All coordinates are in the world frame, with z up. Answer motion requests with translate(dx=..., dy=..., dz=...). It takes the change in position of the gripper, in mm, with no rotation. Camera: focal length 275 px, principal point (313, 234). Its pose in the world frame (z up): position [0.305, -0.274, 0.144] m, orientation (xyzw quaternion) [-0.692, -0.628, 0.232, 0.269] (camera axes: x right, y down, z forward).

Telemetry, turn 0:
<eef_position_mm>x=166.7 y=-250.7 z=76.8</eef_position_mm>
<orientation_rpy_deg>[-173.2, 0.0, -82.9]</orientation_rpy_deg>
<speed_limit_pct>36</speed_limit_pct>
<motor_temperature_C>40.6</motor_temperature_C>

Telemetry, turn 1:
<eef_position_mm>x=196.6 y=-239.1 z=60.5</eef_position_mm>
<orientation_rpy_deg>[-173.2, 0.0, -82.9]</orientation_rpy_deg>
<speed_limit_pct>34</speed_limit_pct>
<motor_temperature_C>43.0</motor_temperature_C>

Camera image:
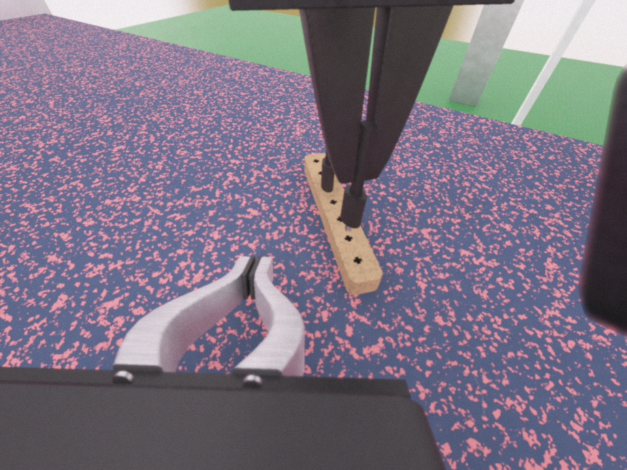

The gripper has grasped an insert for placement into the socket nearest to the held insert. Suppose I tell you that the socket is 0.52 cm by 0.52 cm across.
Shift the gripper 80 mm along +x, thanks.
translate(dx=80.0, dy=0.0, dz=0.0)

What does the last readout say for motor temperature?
43.0 C

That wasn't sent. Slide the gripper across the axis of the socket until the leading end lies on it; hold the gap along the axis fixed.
translate(dx=-1.4, dy=1.6, dz=0.0)
